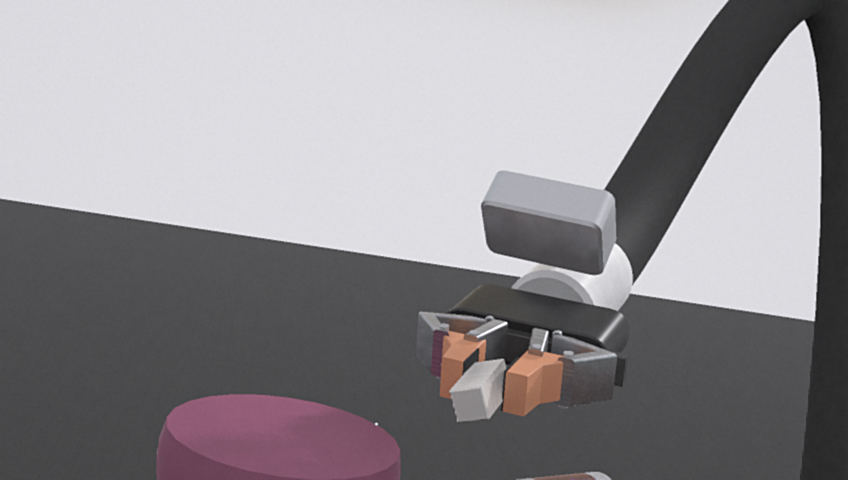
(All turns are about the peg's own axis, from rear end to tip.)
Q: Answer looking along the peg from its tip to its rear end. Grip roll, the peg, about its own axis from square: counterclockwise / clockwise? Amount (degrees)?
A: counterclockwise, 19 deg
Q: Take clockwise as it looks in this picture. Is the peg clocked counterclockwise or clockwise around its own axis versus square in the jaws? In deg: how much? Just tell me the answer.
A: counterclockwise, 19 deg
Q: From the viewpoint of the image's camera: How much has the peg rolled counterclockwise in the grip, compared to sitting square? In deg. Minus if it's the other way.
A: 19
